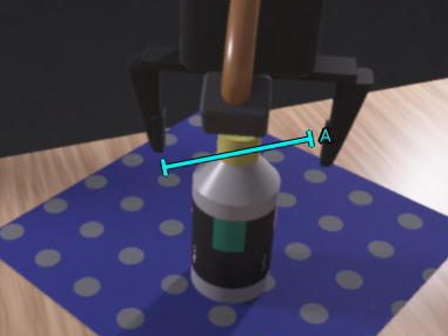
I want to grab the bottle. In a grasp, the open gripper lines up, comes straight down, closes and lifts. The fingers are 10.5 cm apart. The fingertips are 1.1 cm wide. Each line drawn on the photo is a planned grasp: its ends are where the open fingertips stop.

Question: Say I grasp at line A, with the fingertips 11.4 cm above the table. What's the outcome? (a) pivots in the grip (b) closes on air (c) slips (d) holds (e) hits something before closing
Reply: d
